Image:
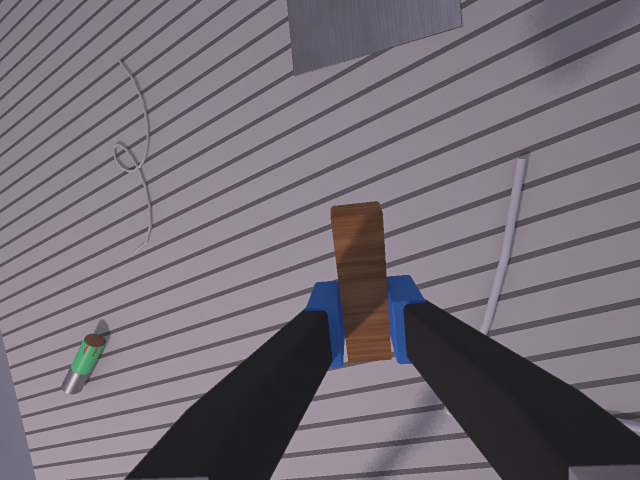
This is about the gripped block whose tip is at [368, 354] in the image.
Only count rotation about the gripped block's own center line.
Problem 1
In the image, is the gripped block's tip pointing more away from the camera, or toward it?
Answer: Away
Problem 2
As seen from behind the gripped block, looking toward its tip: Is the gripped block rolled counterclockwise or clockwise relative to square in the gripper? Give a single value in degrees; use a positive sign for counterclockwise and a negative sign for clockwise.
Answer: +2
